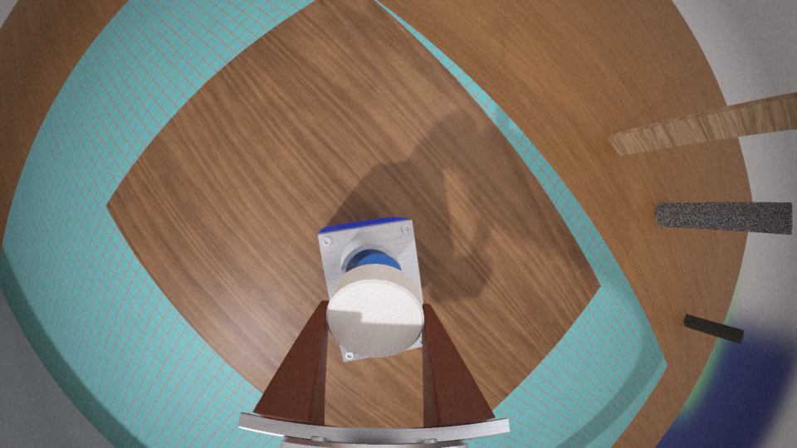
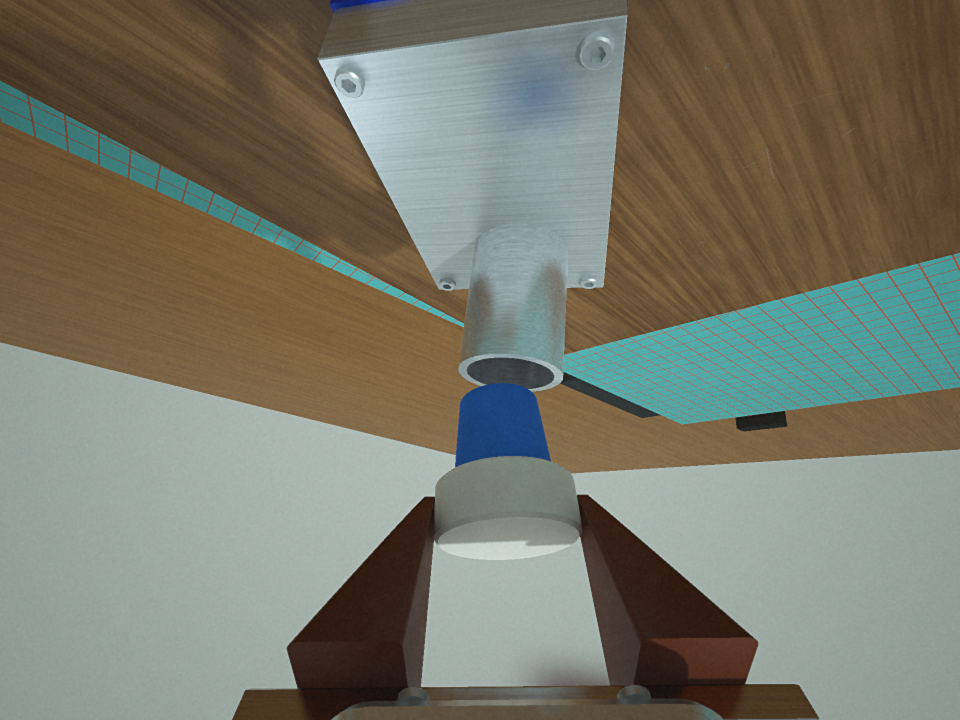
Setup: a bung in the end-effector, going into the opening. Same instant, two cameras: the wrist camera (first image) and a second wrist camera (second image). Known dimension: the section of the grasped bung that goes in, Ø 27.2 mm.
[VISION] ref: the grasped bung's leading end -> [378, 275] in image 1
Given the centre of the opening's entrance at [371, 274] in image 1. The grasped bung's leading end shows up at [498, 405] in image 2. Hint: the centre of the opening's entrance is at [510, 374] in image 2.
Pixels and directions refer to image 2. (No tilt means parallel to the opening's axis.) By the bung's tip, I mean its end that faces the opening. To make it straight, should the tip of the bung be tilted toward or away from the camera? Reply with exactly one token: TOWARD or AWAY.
TOWARD

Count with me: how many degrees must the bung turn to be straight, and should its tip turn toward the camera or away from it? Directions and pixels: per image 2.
15.5 degrees, toward the camera.

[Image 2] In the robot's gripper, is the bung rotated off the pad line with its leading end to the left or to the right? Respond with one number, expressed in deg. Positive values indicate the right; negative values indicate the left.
-1.7

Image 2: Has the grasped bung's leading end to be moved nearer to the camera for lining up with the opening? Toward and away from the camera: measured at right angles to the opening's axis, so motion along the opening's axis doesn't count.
Yes

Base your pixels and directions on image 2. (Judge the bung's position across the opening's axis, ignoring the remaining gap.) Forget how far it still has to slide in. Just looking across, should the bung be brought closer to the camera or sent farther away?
closer

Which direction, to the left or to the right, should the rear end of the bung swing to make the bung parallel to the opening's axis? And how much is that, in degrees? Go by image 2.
Left, 8.3°

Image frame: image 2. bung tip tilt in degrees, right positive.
-8.3
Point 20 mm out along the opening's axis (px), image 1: [375, 283]
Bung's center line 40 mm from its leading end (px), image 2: [508, 537]
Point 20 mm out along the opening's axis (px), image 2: [504, 437]
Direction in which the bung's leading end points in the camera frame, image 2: [-0.04, -0.79, 0.61]
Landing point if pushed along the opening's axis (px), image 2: [501, 375]
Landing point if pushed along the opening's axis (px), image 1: [376, 271]
